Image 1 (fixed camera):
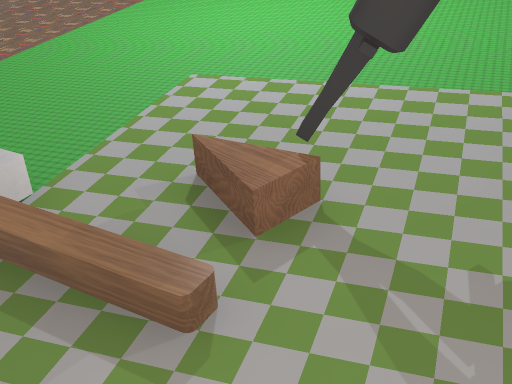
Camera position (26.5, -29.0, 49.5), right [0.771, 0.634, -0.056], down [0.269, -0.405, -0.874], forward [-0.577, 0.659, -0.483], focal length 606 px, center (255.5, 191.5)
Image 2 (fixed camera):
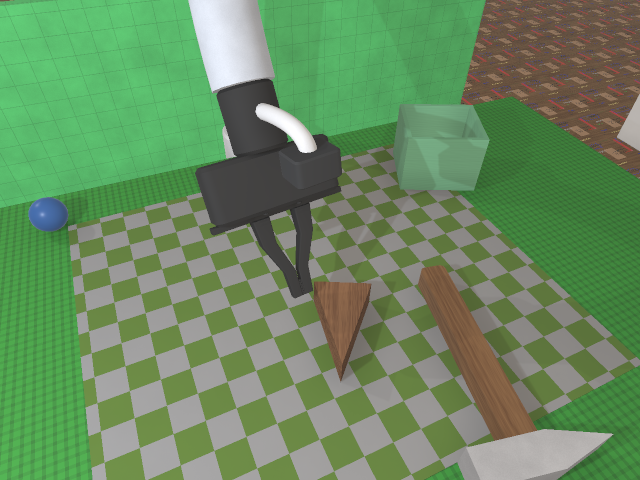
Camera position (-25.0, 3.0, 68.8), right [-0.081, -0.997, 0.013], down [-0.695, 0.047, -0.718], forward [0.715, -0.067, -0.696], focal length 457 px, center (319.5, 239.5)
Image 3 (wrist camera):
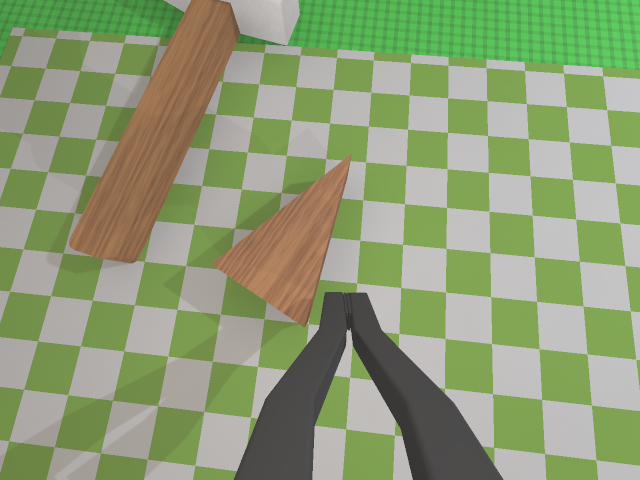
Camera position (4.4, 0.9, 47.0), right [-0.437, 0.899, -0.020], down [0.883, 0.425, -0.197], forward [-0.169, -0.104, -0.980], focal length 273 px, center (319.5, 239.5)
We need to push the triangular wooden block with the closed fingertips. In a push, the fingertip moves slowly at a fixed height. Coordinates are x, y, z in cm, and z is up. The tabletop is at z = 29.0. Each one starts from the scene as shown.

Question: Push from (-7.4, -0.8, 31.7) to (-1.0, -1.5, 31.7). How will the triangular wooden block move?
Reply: It slides along with almost no turn.

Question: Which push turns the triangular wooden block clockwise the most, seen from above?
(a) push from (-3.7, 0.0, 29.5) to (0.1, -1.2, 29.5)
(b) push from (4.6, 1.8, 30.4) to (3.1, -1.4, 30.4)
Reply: (b)
